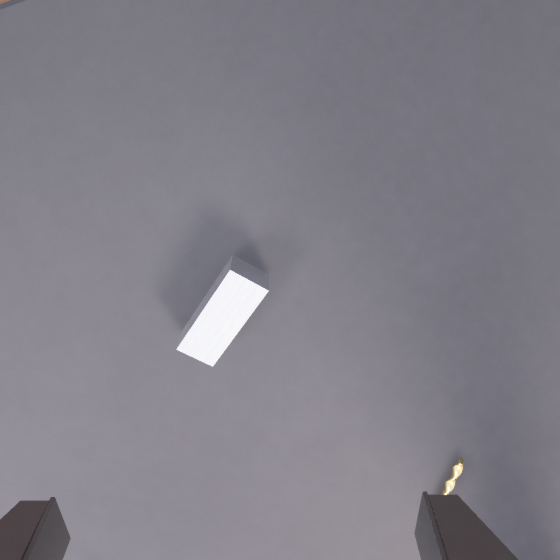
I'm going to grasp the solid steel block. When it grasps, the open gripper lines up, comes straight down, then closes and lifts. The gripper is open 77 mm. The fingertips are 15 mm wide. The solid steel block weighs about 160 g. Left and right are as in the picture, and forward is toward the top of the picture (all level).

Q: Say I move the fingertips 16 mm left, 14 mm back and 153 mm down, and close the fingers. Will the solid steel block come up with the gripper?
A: No.

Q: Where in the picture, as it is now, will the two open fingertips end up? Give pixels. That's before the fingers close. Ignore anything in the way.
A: (152, 252) and (307, 249)
